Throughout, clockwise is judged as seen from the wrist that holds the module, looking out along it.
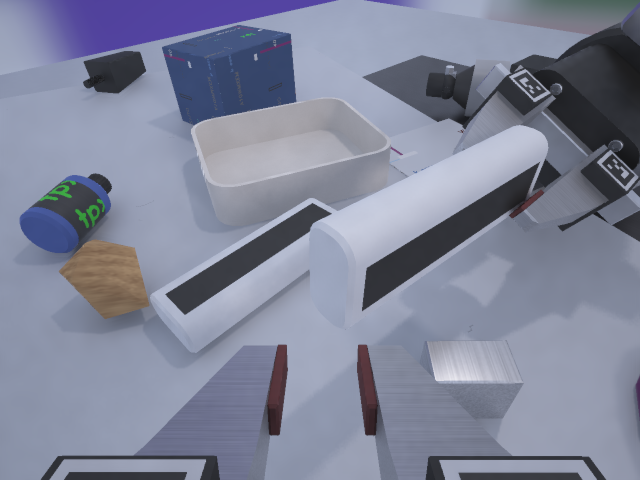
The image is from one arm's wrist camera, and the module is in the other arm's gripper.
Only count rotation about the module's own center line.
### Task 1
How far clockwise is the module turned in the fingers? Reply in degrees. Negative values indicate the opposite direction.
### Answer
28

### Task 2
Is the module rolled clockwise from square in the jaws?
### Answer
Yes
